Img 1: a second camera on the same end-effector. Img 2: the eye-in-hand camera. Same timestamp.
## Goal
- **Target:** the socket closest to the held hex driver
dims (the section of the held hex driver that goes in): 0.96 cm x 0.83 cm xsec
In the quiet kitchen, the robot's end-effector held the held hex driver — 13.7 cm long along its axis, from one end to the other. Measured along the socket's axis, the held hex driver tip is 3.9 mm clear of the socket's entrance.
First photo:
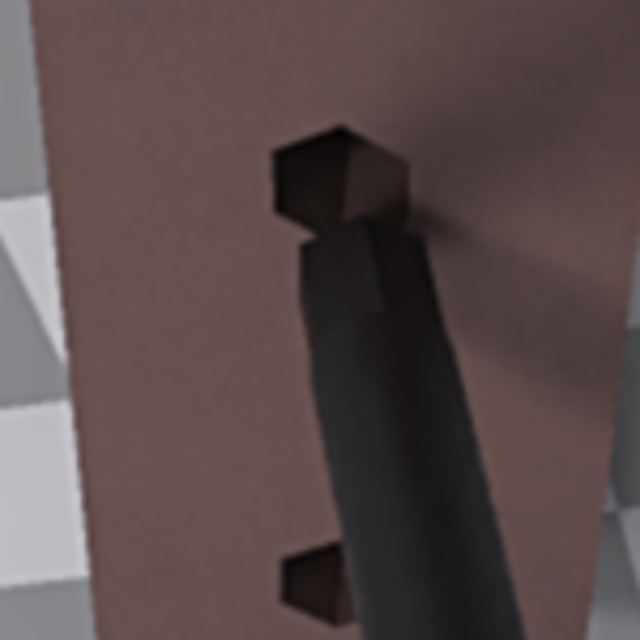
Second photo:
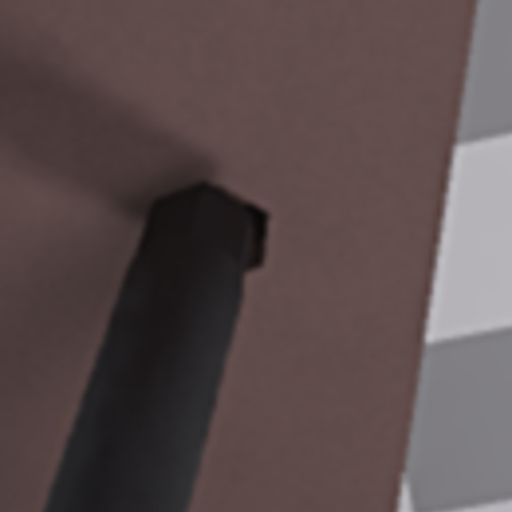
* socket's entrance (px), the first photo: (340, 187)
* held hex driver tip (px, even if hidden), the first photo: (359, 263)
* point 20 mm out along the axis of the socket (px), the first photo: (318, 395)
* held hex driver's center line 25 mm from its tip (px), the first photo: (420, 534)
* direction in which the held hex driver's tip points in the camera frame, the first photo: [-0.24, -0.79, 0.56]
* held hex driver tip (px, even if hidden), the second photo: (201, 228)
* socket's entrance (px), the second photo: (213, 238)
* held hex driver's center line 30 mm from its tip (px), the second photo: (143, 419)
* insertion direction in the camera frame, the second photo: [0.06, -0.52, 0.85]
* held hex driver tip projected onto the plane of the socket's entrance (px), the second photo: (198, 205)
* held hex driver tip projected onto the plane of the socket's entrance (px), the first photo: (363, 226)
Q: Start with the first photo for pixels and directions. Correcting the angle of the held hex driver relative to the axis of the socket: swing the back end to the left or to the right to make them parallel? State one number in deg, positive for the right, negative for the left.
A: -12
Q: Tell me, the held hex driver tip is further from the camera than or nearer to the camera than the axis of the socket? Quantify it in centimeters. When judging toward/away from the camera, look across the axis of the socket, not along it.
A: further, 0.30 cm
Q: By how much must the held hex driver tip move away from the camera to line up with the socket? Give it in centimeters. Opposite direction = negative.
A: -0.30
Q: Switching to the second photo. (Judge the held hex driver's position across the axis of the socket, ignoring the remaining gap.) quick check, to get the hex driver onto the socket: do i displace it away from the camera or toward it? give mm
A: away from the camera, 3.4 mm
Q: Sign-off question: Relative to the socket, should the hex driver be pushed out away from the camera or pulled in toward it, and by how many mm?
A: Out away from the camera, 3.4 mm
